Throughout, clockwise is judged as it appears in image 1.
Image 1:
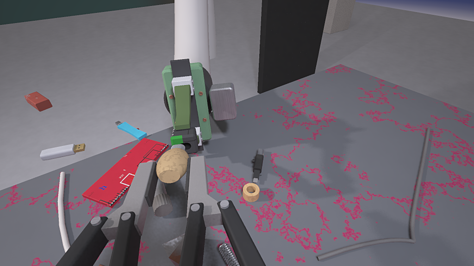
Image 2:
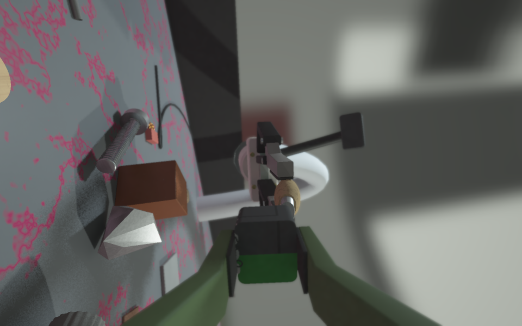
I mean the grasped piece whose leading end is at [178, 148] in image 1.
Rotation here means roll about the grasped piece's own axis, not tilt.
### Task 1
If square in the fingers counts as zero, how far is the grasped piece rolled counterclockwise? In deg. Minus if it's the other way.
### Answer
0.0

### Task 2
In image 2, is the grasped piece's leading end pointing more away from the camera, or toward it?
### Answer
Toward
